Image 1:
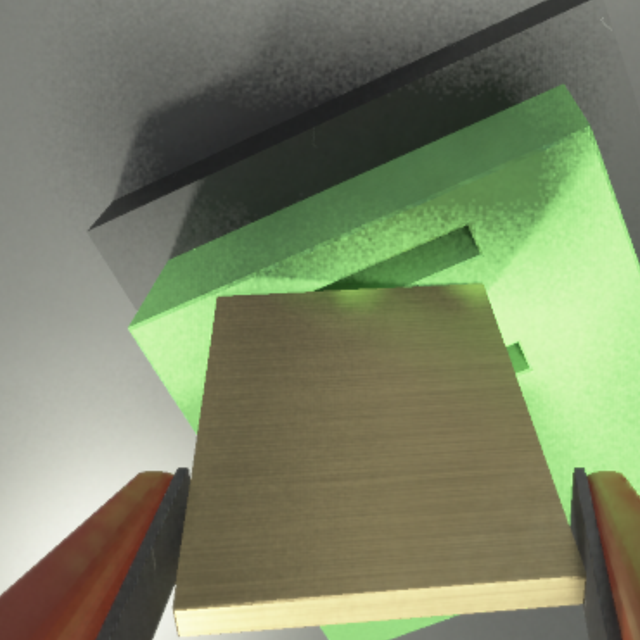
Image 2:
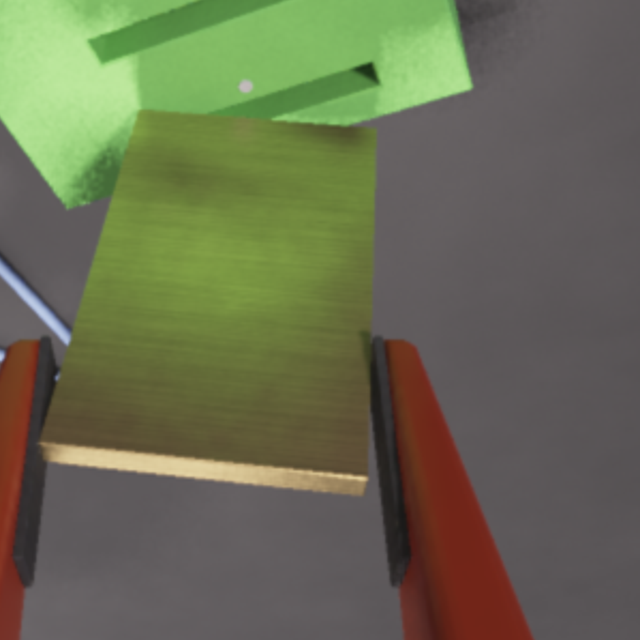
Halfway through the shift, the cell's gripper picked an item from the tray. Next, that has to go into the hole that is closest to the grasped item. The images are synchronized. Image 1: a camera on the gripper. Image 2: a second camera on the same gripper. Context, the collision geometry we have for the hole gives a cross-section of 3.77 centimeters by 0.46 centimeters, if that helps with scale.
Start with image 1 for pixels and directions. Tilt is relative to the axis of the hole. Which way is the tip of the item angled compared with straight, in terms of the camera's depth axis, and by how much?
Toward the camera, 3°
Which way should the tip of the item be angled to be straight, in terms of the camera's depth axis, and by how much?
Away from the camera, 3°
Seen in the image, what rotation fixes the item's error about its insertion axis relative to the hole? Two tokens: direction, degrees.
anticlockwise 23
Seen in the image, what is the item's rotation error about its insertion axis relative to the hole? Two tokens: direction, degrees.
clockwise 23
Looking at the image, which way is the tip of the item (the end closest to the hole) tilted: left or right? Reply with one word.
left
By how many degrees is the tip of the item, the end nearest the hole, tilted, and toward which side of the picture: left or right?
6° to the left
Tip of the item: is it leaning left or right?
Left.
